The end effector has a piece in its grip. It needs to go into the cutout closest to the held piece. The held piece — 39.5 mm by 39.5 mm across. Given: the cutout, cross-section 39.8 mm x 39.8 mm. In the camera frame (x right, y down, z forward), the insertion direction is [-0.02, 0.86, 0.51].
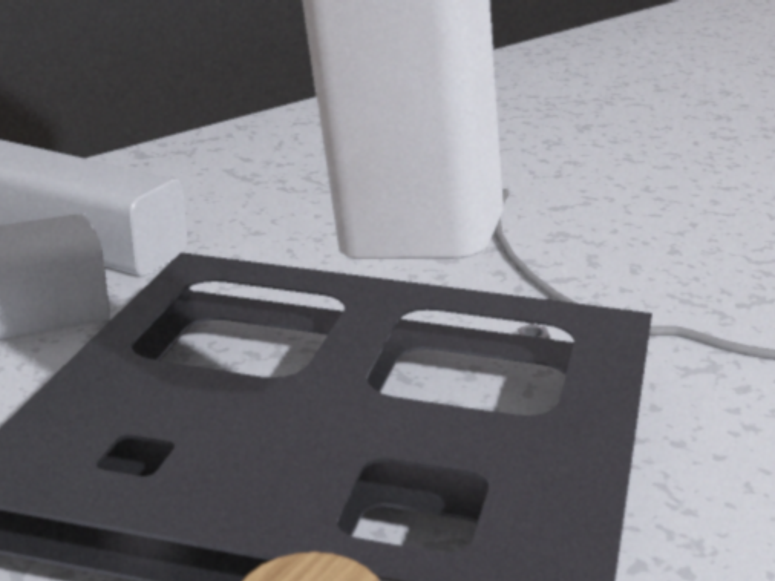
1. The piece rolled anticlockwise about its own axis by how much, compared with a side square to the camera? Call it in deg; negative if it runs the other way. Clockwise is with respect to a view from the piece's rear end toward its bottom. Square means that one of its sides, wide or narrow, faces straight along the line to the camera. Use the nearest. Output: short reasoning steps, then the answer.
Across its bottom, its midline runs from (356, 231) to (492, 230)
Square to the camera, that would run from (353, 238) to (493, 223)
So it's rolled about 15° clockwise
Answer: -15
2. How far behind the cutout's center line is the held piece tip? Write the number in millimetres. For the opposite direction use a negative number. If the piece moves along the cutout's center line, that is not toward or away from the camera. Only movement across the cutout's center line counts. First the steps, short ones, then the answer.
Bottom at (423, 230), cutout at (414, 502)
Gap along the axis ≈ 81.0 mm
Pushed straight in, it lands at (416, 475)
Its miss has a component of 26.8 px away from the viewer
Scale that way ≈ 2.0 px/mm
Offset = 26.8 / 2.0 = 13.4 mm
Answer: 13.4
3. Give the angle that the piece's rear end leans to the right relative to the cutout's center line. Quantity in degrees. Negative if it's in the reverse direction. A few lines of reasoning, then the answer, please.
Bottom at (423, 230)
50 mm back along its center line: (403, 42)
If it were straight, that would be at (428, 43)
The difference has a component of 25.4 px to the left
At about 4.05 px/mm, that's 25.4 / 4.05 = 6.3 mm
Its rear end leans asin(6.3 / 50) = 7° that way, so its bottom points to the right
Answer: -7
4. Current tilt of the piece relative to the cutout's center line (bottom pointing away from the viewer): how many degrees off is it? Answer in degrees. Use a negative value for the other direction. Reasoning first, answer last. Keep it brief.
Bottom at (423, 230)
50 mm back along its center line: (403, 42)
If it were straight, that would be at (428, 43)
The difference has a component of 2.0 px away from the viewer
At about 1.05 px/mm, that's 2.0 / 1.05 = 1.9 mm
Its rear end leans asin(1.9 / 50) = 2° that way, so its bottom points toward the viewer
Answer: -2
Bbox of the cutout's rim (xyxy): [330, 454, 493, 556]
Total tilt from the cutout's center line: 8°
